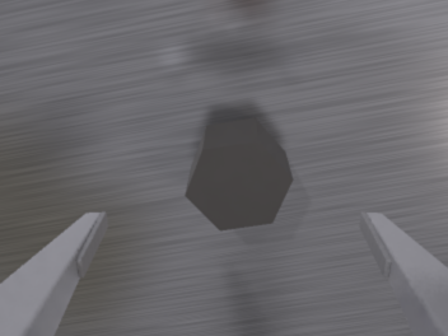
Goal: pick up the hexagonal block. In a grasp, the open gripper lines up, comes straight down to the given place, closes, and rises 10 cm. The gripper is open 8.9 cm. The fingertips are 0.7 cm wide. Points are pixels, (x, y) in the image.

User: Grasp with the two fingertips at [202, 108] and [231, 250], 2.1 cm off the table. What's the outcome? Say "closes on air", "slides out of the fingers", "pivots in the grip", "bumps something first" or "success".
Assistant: success
